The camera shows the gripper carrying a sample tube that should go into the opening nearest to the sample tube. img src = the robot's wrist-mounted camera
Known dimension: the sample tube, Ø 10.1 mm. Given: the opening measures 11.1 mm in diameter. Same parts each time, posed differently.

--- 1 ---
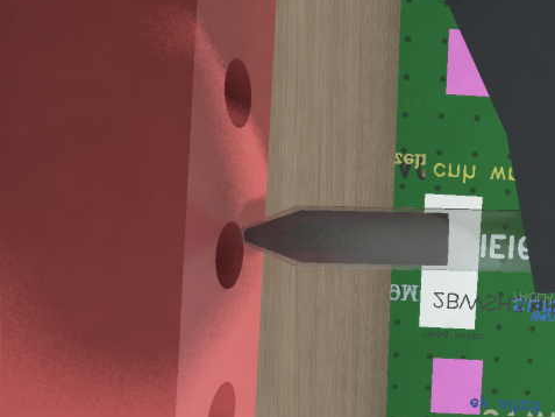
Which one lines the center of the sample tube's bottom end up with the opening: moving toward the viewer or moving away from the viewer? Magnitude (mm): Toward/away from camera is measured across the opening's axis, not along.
Away, 0.6 mm

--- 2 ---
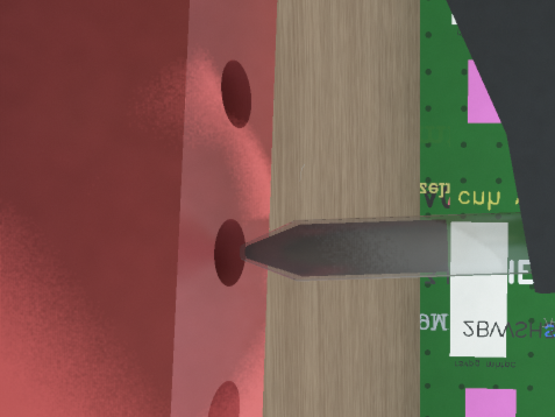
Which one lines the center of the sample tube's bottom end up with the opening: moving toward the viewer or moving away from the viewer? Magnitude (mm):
Away, 0.1 mm

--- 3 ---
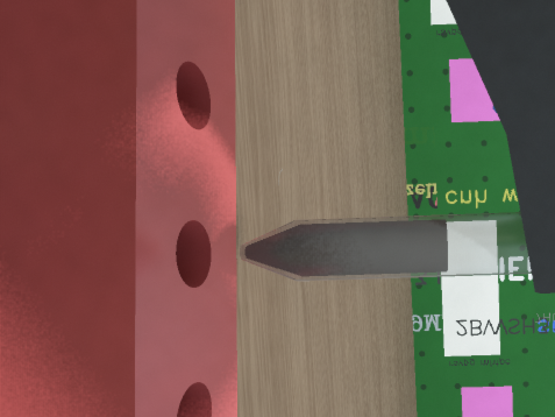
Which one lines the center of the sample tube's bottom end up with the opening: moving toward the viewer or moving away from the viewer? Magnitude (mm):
0.0 mm
